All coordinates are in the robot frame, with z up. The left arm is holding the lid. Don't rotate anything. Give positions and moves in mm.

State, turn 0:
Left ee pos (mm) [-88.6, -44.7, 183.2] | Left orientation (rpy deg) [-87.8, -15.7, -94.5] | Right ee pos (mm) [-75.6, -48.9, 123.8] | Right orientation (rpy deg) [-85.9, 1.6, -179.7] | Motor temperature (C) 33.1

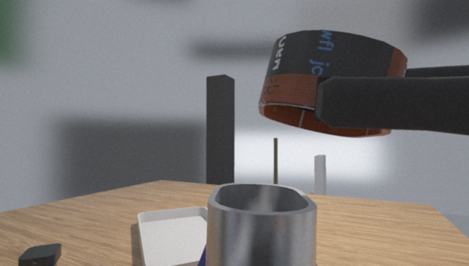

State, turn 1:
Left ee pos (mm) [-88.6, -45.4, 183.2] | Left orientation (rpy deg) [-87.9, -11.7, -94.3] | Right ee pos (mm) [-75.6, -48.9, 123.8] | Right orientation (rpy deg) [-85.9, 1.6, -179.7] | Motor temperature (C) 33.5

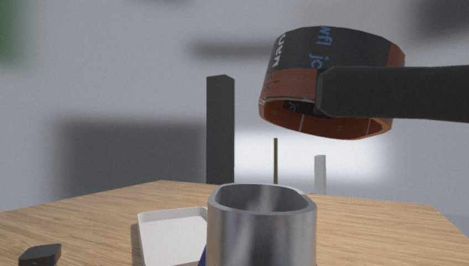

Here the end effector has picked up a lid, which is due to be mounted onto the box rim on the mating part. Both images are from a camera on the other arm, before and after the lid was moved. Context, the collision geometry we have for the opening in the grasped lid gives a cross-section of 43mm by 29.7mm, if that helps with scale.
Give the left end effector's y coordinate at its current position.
-45.4

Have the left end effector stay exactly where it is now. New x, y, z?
[-88.6, -45.4, 183.2]
